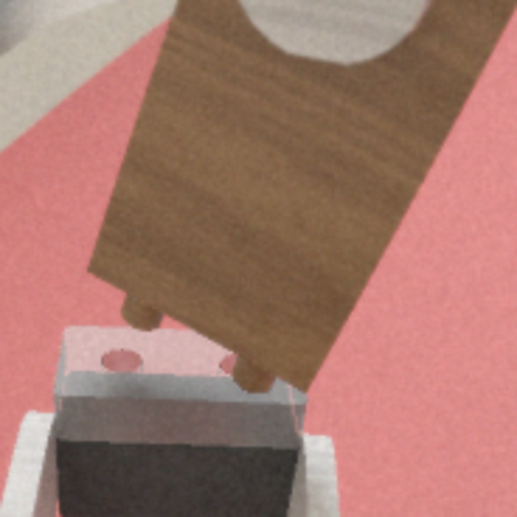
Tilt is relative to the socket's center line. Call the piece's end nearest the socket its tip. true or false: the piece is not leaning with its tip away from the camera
false
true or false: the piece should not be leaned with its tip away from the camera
true
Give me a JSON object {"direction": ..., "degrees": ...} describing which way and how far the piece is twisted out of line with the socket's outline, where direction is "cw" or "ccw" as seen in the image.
{"direction": "cw", "degrees": 24}
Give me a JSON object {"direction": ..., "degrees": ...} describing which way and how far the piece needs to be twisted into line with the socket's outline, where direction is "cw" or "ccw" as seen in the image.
{"direction": "ccw", "degrees": 24}
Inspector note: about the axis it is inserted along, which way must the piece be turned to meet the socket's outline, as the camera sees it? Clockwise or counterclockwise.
counterclockwise
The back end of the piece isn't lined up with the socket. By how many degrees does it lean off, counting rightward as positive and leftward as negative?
+15°
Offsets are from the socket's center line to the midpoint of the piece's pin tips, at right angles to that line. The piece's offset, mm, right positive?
2 mm
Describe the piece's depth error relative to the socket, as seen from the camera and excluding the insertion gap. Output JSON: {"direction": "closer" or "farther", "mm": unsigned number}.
{"direction": "closer", "mm": 6}
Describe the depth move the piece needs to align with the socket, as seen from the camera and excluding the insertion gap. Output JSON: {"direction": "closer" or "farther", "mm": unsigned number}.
{"direction": "farther", "mm": 6}
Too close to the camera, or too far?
Too close.
